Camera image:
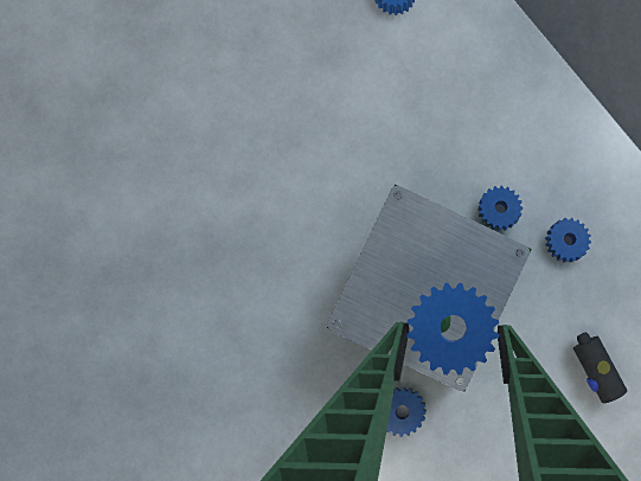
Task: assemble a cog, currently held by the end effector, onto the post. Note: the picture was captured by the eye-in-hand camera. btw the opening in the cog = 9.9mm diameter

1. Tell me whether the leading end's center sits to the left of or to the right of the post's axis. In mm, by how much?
Right, 6.0 mm
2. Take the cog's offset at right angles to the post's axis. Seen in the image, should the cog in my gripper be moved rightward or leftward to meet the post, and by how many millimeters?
Leftward, 6.0 mm
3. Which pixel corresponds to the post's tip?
(439, 323)
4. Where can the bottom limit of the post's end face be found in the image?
(439, 329)
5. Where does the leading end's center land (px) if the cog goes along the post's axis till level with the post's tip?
(453, 321)
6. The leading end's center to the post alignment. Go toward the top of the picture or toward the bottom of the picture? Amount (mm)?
Down, 0.6 mm
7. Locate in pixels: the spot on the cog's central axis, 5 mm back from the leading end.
(453, 328)
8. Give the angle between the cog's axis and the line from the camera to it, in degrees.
3°
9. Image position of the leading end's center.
(453, 327)
